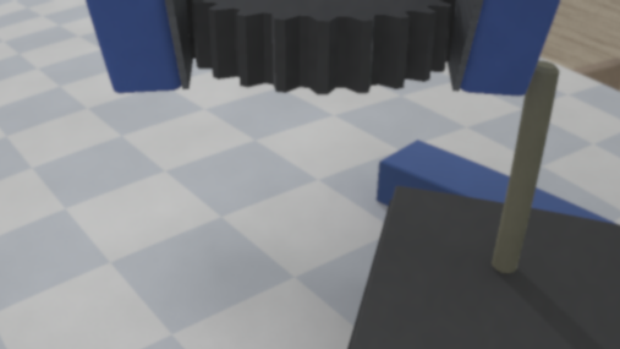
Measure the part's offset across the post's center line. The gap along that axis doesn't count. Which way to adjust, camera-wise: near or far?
Far.

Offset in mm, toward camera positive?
10.8 mm

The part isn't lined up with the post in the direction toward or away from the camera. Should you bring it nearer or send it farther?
Farther

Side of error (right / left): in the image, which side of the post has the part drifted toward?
Left

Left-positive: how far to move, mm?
-40.7 mm

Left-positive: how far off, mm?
40.7 mm
